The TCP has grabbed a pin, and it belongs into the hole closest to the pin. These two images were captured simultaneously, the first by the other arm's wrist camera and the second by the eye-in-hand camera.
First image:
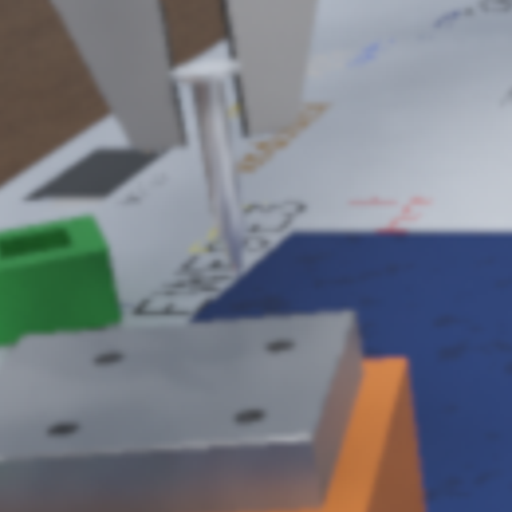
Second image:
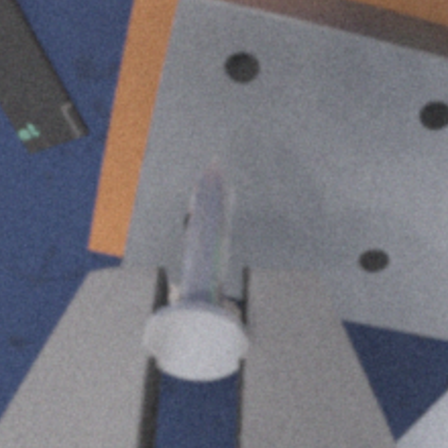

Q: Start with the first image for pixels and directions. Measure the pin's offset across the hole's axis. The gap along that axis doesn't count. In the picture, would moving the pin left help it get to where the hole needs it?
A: Yes
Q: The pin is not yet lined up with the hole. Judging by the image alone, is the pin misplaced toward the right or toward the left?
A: Toward the right
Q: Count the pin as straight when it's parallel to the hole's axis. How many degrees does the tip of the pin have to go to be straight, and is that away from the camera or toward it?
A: 2°, away from the camera
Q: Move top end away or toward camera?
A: toward
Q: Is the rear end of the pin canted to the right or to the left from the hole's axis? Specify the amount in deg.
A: 0°
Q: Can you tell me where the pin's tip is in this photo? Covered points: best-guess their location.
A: [237, 274]
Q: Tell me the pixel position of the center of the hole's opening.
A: [249, 416]
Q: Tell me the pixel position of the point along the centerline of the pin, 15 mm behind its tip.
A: [220, 168]
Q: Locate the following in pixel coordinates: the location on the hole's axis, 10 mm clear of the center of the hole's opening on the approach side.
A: [239, 351]
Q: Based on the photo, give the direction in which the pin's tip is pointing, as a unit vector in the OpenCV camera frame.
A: [0.12, 0.92, 0.37]
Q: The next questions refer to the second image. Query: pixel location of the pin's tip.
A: [218, 156]
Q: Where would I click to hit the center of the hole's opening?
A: [242, 67]
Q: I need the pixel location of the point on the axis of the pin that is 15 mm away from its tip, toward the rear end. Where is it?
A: [207, 245]
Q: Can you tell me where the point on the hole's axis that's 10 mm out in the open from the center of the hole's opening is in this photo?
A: [237, 107]
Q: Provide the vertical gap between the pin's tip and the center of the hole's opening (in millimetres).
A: 21.3
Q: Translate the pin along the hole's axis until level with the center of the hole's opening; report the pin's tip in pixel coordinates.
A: [230, 64]
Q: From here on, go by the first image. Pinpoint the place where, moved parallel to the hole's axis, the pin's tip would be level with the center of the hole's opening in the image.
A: [260, 415]
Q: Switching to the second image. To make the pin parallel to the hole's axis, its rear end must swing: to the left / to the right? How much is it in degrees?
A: 0°
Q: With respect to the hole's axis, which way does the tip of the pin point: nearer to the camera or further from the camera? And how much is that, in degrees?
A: 2° nearer
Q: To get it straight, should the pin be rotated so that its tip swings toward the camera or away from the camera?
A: Away from the camera
